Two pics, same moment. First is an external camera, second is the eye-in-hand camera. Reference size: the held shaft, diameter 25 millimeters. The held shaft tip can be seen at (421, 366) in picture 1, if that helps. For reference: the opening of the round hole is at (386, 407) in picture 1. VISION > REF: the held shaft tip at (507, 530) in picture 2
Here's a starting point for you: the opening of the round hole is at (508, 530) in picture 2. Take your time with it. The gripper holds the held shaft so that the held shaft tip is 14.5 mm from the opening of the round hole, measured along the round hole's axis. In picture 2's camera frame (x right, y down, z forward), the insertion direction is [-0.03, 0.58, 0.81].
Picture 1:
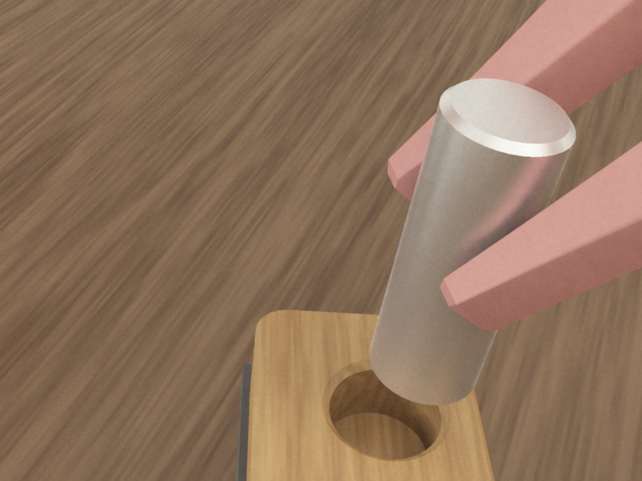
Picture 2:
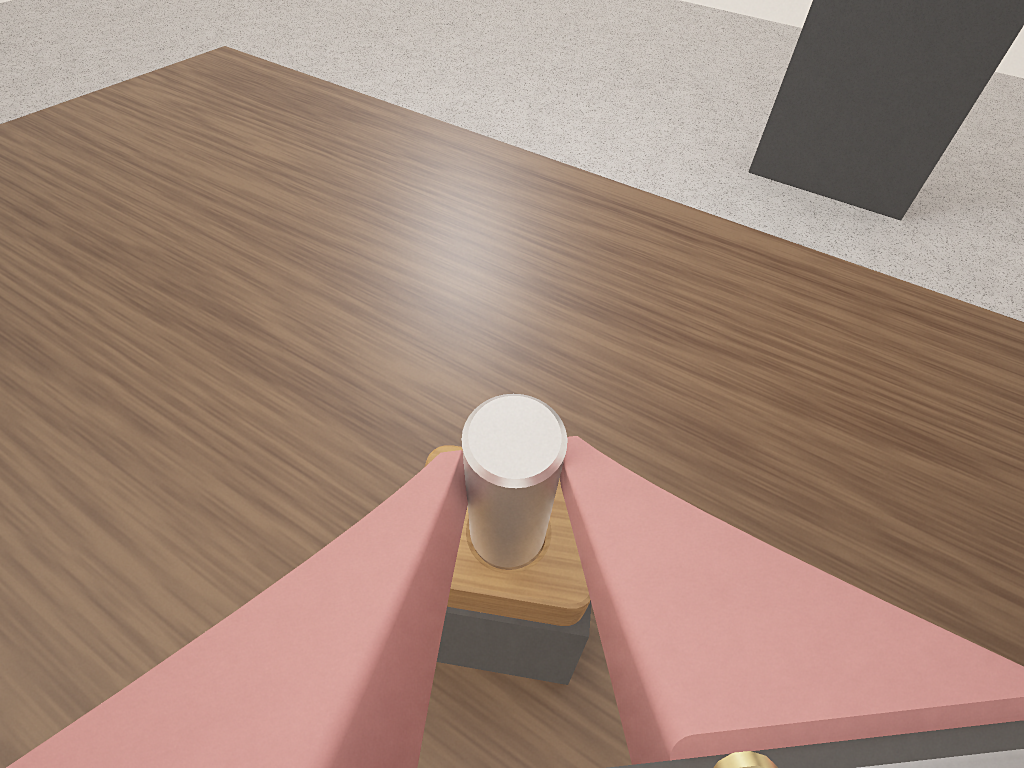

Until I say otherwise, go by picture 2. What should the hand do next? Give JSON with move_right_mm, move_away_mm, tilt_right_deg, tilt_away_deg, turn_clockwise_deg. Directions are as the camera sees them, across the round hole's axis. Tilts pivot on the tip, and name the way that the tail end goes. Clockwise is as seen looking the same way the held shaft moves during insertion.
{"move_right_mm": 0.4, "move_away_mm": 5.7, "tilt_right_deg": 0, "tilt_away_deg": 3, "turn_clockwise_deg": 0}
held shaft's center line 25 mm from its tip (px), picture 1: (449, 285)
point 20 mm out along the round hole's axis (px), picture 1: (401, 349)
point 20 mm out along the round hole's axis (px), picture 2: (510, 507)
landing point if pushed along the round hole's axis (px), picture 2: (506, 546)
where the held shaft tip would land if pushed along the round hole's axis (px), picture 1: (410, 407)
